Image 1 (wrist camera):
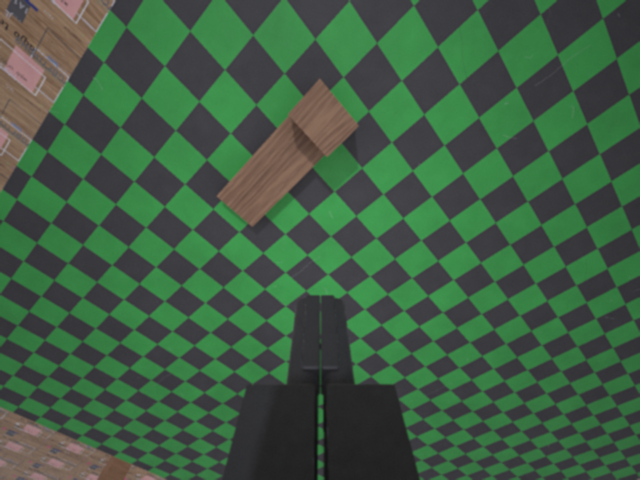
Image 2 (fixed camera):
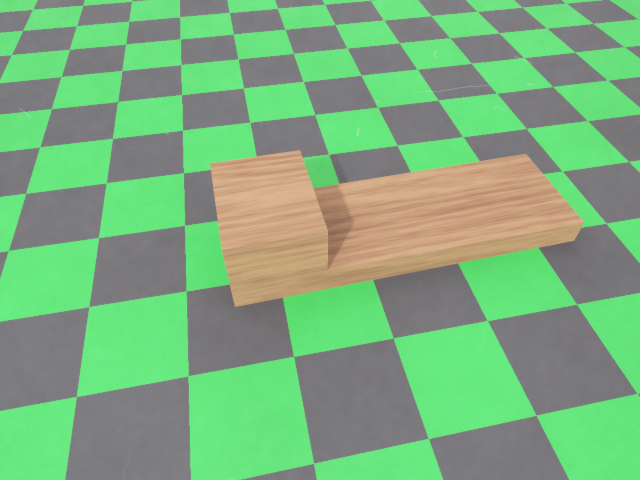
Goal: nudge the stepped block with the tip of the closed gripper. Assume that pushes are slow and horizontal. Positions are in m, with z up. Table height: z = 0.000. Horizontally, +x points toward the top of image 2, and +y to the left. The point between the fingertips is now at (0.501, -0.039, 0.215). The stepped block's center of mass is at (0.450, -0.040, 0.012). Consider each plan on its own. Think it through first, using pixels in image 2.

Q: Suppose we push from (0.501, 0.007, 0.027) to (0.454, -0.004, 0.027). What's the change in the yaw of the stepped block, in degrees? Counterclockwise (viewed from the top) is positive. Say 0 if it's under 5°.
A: Center of mass: (357, 220)
Path: (263, 131) to (280, 191)
Looking along the push, its line passes 0.034 m right of the center of mass.
Pushing on the right turns it counterclockwise.
Answer: 13

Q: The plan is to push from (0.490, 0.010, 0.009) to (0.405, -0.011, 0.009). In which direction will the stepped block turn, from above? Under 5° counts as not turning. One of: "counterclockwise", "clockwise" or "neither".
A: Center of mass: (357, 220)
Path: (260, 172) to (292, 304)
Looking along the push, its line passes 0.039 m right of the center of mass.
Pushing on the right turns it counterclockwise.
Answer: counterclockwise
